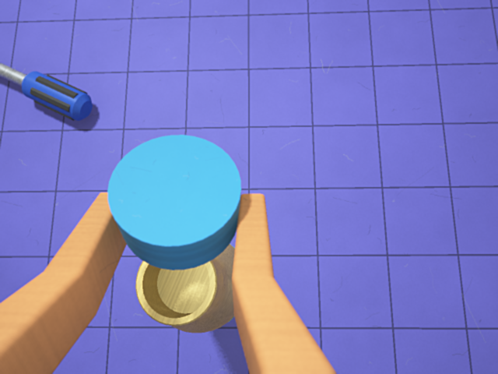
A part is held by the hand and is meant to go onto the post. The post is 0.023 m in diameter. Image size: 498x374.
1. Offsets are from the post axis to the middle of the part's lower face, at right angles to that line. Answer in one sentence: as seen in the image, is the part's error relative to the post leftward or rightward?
Its error is rightward.
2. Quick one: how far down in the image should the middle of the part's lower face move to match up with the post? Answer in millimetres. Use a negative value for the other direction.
16
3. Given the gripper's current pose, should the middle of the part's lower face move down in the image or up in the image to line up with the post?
down
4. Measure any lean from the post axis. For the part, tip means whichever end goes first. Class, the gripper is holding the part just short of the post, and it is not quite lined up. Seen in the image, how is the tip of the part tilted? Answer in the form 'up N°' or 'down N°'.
down 20°
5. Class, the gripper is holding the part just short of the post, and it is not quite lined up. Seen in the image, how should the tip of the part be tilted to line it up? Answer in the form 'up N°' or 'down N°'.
up 20°
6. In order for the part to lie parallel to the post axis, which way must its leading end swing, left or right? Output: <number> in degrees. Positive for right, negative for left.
5
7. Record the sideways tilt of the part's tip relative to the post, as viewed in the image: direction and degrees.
Left, 5°
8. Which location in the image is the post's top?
(175, 282)
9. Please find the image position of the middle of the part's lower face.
(180, 215)
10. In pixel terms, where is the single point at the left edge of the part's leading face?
(121, 212)
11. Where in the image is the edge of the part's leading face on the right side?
(239, 217)
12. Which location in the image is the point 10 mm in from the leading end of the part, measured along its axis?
(176, 192)
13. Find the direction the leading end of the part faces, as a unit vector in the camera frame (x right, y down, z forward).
[-0.05, 0.54, 0.84]
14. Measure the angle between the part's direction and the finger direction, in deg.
68
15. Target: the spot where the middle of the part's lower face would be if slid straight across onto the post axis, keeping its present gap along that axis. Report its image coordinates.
(155, 283)
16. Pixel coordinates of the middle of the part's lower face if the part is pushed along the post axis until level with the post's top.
(195, 226)
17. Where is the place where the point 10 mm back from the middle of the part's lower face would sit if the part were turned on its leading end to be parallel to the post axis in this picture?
(171, 207)
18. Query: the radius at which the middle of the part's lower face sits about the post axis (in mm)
17
